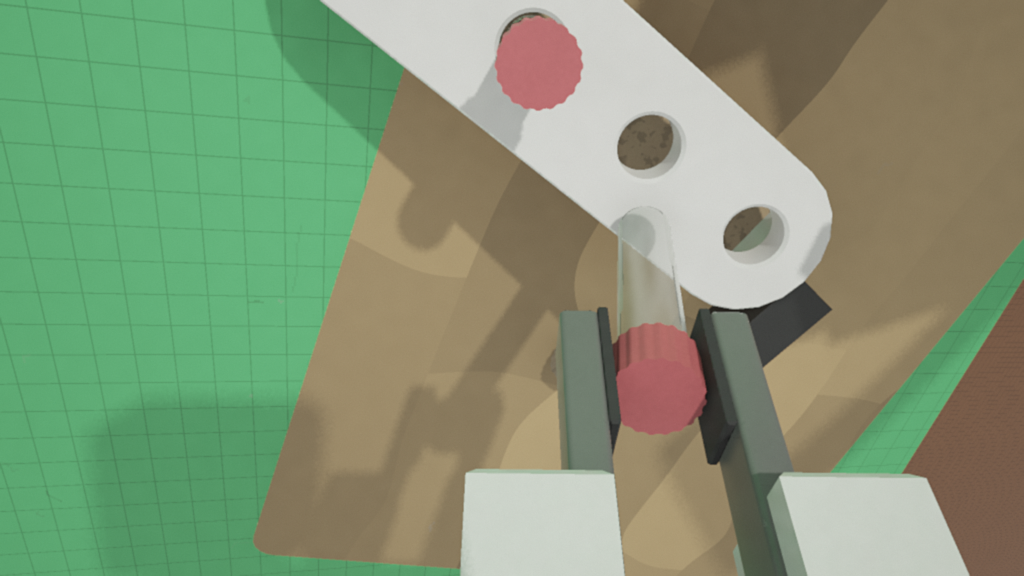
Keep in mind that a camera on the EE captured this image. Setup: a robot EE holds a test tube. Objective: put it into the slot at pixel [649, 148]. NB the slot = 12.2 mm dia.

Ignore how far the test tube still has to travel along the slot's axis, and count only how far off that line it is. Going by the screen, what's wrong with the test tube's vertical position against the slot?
It's low
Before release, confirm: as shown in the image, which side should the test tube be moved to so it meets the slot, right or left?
Right
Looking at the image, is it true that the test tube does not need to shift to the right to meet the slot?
No
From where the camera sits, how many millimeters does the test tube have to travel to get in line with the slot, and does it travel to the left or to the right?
0.6 mm, to the right
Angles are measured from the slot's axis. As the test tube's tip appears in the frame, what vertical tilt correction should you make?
Tip tilted down
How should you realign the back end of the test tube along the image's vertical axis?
Tilt it up
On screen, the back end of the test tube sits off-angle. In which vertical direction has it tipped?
Down
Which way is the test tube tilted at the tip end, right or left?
Right
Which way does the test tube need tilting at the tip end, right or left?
Left
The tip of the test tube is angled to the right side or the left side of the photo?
It is angled to the right side.
